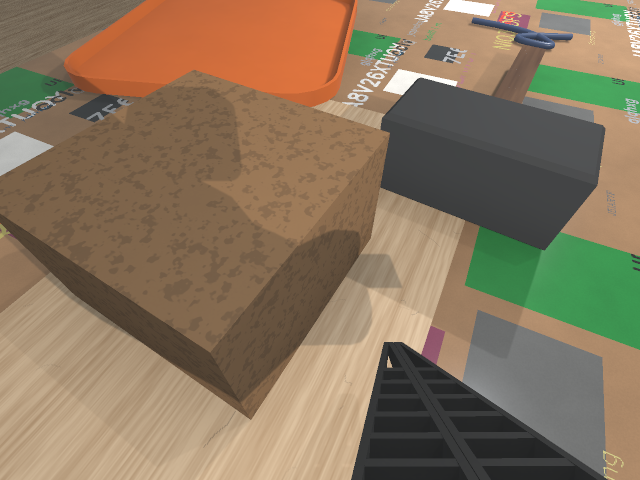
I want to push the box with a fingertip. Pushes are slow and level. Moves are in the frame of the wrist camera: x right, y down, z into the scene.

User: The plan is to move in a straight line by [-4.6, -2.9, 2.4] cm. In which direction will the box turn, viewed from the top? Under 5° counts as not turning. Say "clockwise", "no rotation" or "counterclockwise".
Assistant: no rotation
